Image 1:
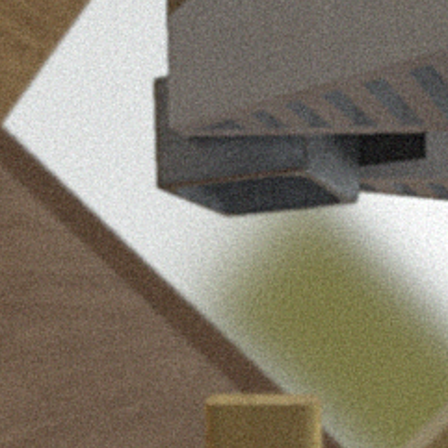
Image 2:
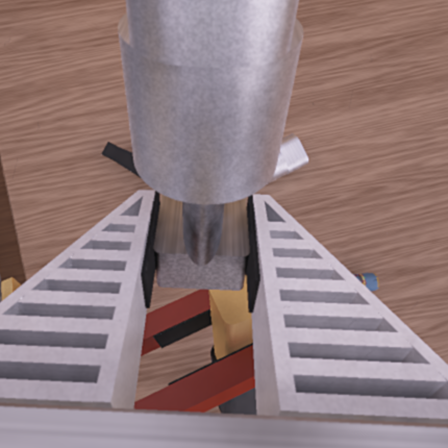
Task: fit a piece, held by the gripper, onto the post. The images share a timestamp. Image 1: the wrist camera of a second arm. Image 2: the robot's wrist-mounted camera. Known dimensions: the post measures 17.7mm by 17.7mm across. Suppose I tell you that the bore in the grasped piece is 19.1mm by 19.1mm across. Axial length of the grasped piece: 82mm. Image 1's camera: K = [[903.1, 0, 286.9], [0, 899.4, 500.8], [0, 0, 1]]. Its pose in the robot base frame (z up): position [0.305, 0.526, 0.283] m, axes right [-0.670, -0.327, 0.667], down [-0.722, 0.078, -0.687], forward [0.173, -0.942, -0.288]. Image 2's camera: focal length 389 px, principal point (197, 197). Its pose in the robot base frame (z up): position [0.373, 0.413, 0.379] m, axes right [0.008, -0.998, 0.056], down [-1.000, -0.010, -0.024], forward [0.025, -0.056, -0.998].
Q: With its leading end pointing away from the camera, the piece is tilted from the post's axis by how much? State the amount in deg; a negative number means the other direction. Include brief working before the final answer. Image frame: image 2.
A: If it were straight, the piece would be seen about 36° from end-on
It's seen about 38° from end-on
Its tail end leans 38 - 36 = 2° away from the camera, so its leading end points toward the camera
Answer: -2

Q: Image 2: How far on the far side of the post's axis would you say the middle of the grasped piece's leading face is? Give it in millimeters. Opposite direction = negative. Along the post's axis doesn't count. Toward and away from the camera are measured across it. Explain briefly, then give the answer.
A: Image 2: leading end at (201, 254), post at (240, 294)
Image 1: leading end at (261, 196), post at (264, 399)
Let g be the gap along the axis, d the offset away from image 2's camera, and s the offset to the right in image 2
s ≈ -11.1 mm
In image 2 it looks 9.9 mm out along the axis: 0.5 g + 0.86 d + 0.07 s = 9.9
In image 1 it looks 27.9 mm out along the axis: 1.0 g + 0.04 d + 0.09 s = 27.9
Solving: g = 29.1 mm, d = -4.5 mm
Answer: -4.5

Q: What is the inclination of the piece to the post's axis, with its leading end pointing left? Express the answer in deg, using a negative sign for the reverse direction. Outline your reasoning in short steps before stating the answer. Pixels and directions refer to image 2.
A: Leading end at (201, 254)
50 mm back along its center line: (208, 83)
If it were straight, that would be at (183, 90)
The difference has a component of 24.5 px right
At about 5.54 px/mm, that's 24.5 / 5.54 = 4.4 mm
Its tail end leans asin(4.4 / 50) = 5° that way, so its leading end points left
Answer: 5

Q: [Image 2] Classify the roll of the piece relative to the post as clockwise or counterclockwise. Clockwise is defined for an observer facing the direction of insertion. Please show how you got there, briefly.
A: Across its leading end, its midline runs from (160, 253) to (241, 256)
Matched to the post, that would run from (162, 266) to (238, 244)
So it's rolled about 23° clockwise
Answer: clockwise

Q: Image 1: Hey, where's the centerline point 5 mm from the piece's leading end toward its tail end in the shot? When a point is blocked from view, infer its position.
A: (260, 159)

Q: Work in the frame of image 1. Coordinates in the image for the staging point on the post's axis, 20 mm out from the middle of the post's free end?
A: (263, 268)

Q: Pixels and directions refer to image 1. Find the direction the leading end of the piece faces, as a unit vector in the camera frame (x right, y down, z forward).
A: [0.01, 0.99, 0.11]

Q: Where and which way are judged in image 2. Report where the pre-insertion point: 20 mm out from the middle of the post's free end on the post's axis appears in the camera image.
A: (240, 259)

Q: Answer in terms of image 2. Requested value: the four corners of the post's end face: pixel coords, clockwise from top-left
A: (205, 282), (252, 264), (277, 307), (226, 327)

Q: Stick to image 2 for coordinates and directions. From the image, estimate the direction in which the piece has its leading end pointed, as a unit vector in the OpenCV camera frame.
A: [-0.02, 0.73, 0.69]

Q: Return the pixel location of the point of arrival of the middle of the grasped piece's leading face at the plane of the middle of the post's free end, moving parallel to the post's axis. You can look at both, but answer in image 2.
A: (207, 307)

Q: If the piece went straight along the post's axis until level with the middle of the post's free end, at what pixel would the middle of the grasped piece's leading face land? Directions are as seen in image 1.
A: (262, 406)

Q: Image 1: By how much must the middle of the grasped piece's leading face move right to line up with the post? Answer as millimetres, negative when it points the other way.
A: 0.2

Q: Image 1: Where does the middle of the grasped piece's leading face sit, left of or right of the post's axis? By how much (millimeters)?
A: 0.2 mm left
